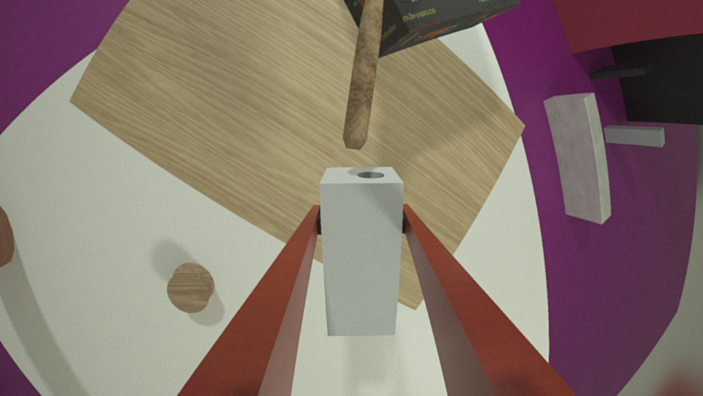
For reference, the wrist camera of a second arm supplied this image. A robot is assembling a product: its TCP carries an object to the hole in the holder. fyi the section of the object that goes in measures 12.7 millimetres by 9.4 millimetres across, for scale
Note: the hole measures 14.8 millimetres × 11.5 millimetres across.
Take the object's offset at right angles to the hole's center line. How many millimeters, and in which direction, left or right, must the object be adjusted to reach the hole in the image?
7 mm, right

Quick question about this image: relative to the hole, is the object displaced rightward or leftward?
It's displaced leftward.

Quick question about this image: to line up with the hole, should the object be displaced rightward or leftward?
It should be displaced rightward.

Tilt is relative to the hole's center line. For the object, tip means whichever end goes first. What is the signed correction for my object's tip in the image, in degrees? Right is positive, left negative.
8°

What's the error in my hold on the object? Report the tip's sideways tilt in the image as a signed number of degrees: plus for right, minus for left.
-8°

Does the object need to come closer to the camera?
No.

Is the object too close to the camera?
Yes.

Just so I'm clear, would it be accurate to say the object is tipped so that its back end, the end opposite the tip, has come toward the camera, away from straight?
No

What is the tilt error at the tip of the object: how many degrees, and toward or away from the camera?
8° toward the camera

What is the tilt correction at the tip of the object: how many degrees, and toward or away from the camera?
8° away from the camera
